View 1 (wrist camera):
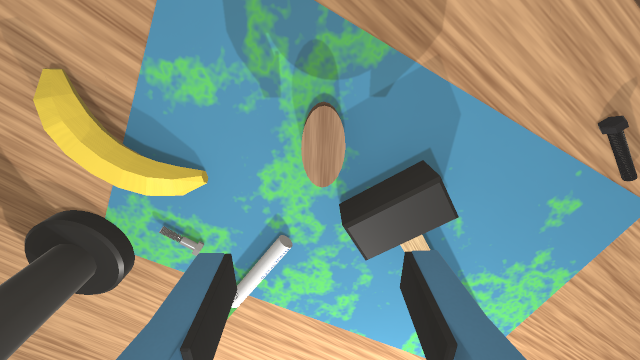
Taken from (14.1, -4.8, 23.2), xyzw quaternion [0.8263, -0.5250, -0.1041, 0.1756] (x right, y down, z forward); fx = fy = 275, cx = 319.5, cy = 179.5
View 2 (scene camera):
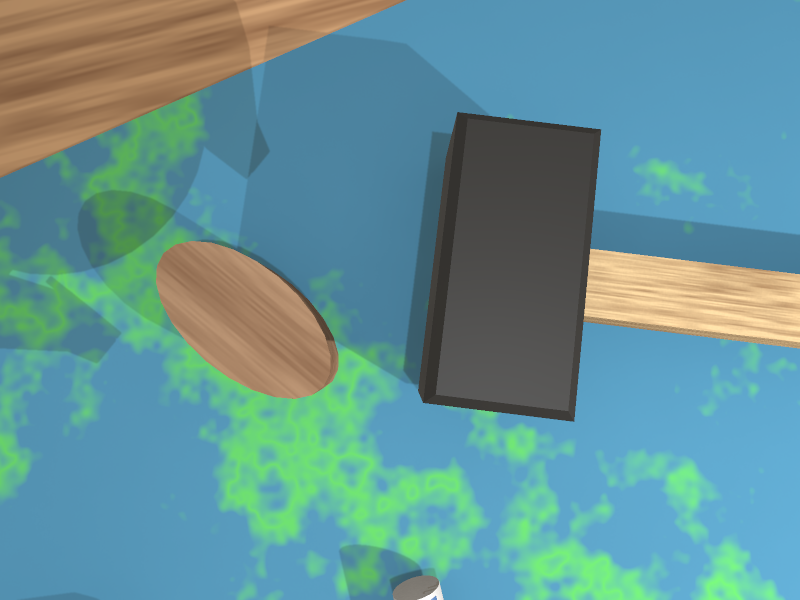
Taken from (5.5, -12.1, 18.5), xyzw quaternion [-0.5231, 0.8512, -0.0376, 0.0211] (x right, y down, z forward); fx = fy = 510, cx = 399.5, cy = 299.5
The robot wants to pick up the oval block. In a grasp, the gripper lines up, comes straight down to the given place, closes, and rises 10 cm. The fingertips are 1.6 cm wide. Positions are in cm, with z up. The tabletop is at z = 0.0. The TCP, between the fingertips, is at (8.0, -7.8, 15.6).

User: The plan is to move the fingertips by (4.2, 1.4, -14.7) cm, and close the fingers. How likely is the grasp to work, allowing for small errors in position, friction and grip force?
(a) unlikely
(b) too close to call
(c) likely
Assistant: a

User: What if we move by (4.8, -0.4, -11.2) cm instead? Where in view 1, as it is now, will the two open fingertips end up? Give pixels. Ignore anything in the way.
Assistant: (309, 104) and (397, 103)

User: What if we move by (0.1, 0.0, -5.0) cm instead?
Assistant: (261, 203) and (375, 201)

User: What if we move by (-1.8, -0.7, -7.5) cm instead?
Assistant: (268, 211) and (362, 210)
